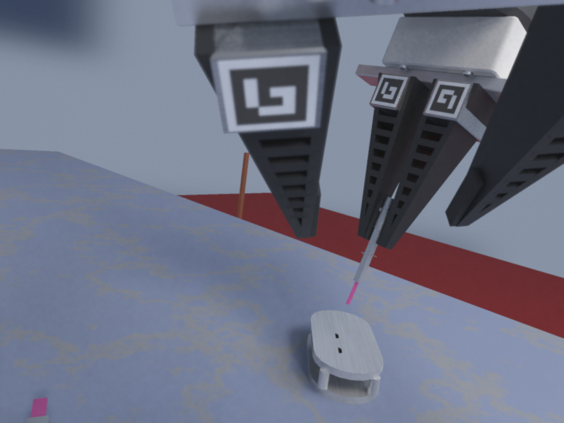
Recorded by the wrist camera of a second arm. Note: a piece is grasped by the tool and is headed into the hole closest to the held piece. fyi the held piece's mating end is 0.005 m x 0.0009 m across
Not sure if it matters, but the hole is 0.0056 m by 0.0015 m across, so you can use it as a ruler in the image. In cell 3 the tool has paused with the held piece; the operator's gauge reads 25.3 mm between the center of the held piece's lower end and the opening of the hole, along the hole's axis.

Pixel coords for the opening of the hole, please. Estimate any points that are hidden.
(340, 350)

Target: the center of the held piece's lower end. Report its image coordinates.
(348, 303)

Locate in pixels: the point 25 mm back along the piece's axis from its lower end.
(367, 257)

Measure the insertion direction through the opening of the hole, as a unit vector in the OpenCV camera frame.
[-0.13, 0.97, 0.19]

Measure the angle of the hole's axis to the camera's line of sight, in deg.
63

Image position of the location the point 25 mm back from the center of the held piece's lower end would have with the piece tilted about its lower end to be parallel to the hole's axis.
(356, 256)

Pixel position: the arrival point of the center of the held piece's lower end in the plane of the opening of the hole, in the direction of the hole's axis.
(340, 350)

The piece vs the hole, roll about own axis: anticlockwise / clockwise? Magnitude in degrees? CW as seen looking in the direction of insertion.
Hard to tell from this view: somewhere between 57 degrees clockwise and 11 degrees clockwise. A closer look or another angle would help.

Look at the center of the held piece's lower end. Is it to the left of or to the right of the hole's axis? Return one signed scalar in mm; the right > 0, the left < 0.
0

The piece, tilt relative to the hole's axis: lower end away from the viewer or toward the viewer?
toward

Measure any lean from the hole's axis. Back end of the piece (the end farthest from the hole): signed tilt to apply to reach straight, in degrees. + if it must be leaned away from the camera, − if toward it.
-9°

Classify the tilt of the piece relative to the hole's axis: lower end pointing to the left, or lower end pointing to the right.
left
